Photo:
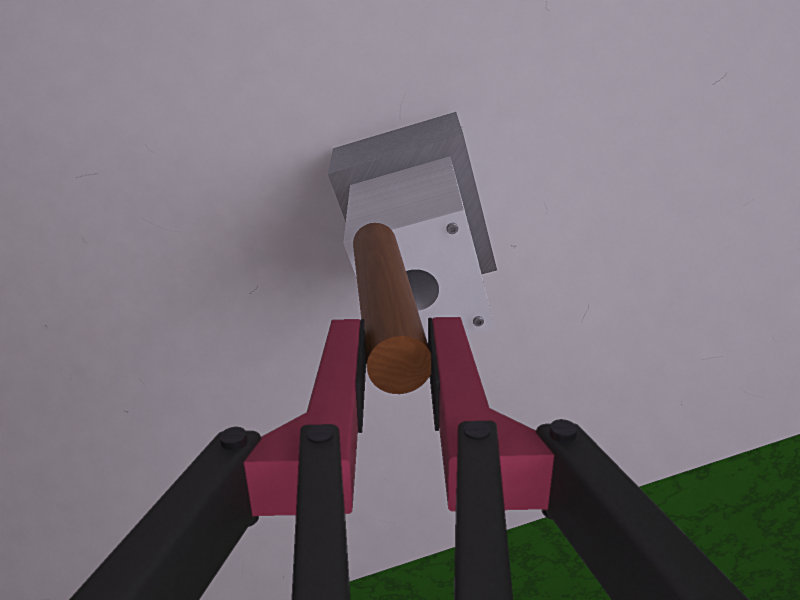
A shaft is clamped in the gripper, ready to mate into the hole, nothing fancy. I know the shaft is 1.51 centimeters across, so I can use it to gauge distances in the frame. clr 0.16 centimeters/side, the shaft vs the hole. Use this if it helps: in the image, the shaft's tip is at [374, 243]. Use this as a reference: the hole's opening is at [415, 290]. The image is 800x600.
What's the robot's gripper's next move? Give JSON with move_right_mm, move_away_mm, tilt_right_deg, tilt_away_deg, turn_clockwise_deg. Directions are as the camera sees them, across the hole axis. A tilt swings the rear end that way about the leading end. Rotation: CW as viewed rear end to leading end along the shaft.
{"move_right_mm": 13.9, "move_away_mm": 25.2, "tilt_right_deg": -5, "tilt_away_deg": 8, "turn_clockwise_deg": 0}
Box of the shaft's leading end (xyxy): [353, 222, 396, 264]
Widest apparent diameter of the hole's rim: 48 px
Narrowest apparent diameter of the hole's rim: 41 px
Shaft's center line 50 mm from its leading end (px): [387, 303]
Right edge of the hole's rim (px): [439, 289]
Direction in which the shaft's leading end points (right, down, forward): [-0.10, -0.40, 0.91]

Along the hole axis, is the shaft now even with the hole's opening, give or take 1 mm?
No
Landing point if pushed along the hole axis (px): [375, 231]
